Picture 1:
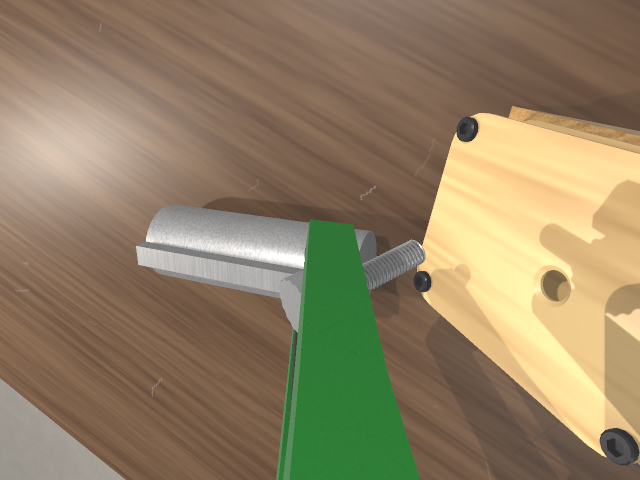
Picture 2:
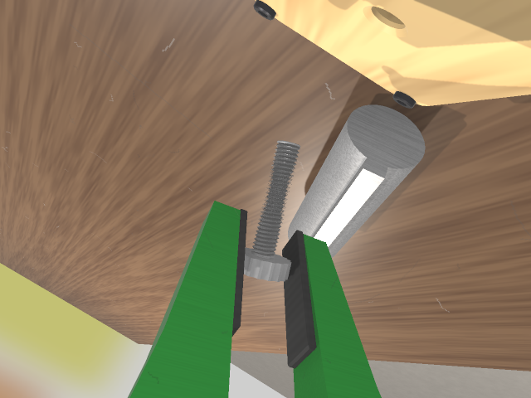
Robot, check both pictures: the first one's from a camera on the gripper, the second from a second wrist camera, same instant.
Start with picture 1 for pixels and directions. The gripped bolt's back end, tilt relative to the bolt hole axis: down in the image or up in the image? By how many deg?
down, 20.3°
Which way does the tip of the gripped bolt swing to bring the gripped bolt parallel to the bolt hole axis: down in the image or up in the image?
down
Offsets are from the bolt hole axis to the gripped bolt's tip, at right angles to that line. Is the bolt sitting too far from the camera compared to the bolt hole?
Yes
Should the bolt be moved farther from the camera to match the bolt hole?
No
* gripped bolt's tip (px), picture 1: [416, 251]
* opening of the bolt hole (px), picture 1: [551, 286]
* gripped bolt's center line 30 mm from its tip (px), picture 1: [305, 308]
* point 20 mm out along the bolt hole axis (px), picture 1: [487, 292]
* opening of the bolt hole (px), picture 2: [385, 22]
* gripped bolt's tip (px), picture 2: [289, 143]
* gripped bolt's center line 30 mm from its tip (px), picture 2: [260, 264]
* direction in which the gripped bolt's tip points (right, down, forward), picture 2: [0.23, -0.97, -0.02]
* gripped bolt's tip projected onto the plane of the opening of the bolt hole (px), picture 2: [356, 32]
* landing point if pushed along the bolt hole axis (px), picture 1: [508, 248]
